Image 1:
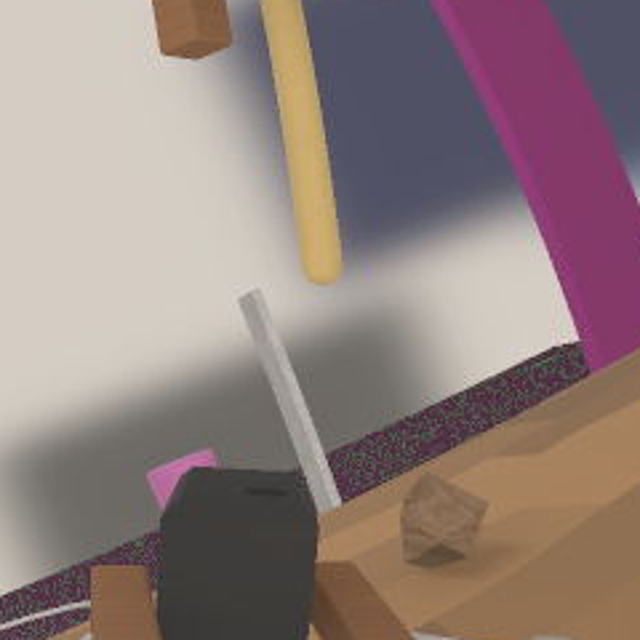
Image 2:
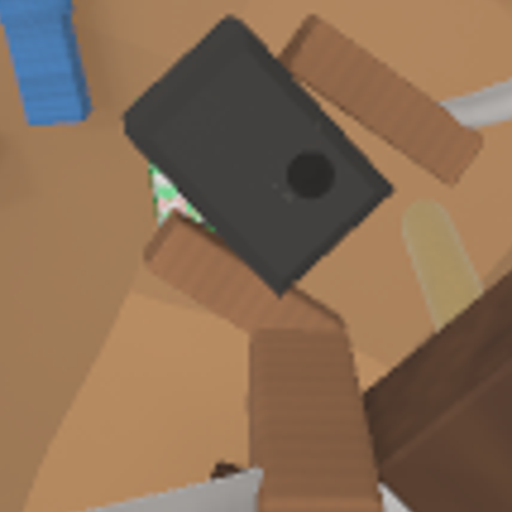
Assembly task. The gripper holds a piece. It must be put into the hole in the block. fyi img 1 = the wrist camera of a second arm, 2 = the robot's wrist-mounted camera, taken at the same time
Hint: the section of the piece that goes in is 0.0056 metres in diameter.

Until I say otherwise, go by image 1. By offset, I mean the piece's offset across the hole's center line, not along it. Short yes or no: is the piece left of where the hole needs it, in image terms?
No

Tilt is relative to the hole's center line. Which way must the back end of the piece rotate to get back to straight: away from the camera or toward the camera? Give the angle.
Away from the camera, 2.3°

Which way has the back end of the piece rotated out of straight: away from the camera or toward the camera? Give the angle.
Toward the camera, 2.3°

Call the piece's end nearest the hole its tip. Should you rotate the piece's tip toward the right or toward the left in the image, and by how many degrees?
Toward the left, 8.3°

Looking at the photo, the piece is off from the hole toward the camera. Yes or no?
Yes

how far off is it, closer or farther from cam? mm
closer, 5.2 mm

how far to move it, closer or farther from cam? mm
farther, 5.2 mm
